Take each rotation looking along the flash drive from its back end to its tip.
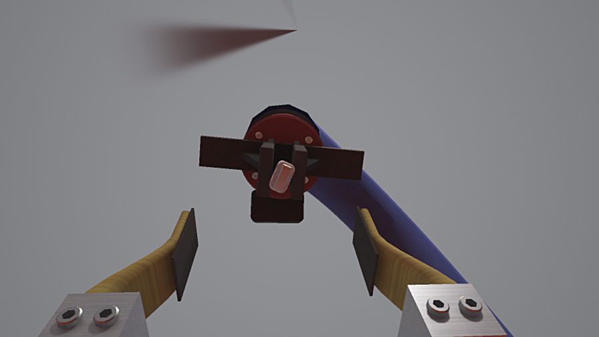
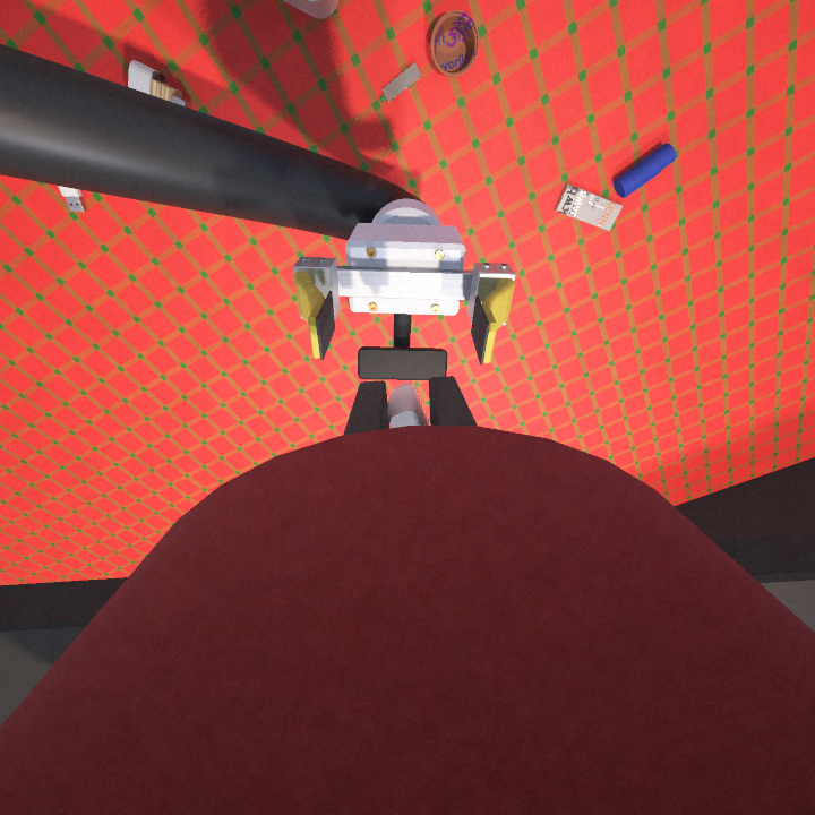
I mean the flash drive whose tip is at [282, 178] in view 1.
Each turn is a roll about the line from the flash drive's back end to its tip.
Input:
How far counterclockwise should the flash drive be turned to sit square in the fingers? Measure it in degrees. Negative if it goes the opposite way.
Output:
-19
